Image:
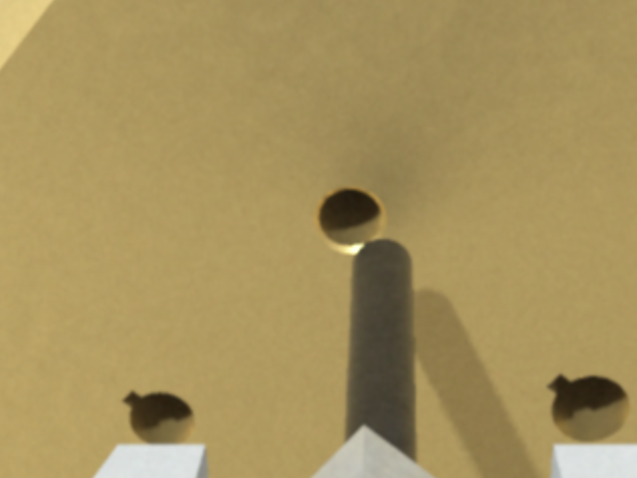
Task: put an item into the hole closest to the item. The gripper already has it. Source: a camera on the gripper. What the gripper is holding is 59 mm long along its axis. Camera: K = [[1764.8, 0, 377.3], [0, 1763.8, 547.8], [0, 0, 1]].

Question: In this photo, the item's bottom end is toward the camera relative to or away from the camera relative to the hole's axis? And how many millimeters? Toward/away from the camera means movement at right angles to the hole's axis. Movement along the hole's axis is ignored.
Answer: away, 0.8 mm
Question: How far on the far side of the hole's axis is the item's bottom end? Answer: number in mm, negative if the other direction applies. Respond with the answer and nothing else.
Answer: 0.8
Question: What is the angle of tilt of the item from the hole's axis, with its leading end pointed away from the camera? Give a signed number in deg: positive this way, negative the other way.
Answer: 2
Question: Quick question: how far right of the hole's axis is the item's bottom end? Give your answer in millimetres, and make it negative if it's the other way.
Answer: 2.7
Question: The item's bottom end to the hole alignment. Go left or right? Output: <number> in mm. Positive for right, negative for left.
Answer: -2.7
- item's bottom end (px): [382, 266]
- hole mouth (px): [350, 220]
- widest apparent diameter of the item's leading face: 61 px
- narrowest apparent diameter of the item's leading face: 55 px
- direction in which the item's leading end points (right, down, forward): [0.01, -0.57, 0.82]
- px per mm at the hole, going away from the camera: 11.2
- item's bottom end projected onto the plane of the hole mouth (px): [383, 230]
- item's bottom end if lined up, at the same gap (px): [348, 256]
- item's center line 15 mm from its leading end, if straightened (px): [380, 365]
